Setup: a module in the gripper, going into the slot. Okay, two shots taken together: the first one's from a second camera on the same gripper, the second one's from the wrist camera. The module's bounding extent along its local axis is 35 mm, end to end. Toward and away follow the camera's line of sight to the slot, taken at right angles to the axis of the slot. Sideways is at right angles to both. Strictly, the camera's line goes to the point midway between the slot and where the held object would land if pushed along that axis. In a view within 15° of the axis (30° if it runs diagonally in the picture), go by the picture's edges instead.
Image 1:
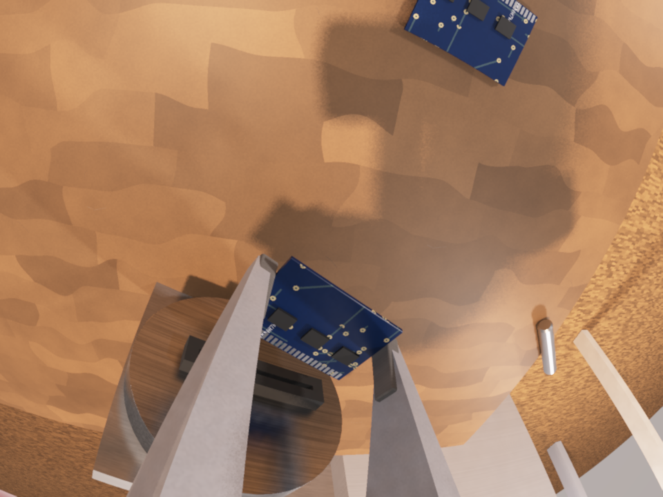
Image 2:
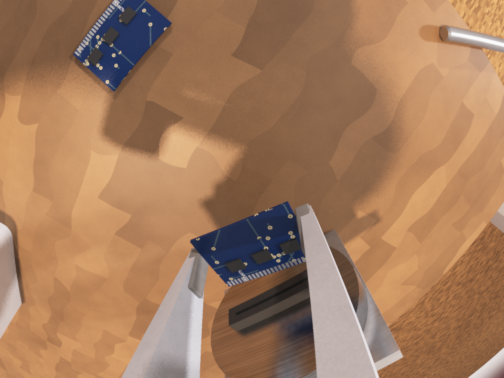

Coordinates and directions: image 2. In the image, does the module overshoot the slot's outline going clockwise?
Yes.

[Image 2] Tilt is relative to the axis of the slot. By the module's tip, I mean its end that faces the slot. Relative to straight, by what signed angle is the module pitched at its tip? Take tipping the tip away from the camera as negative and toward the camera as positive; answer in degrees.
-5°

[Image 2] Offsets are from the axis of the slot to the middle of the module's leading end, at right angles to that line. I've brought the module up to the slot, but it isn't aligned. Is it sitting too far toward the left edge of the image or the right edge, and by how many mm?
The right edge, 7.0 mm

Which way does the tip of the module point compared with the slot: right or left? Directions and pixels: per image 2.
Left
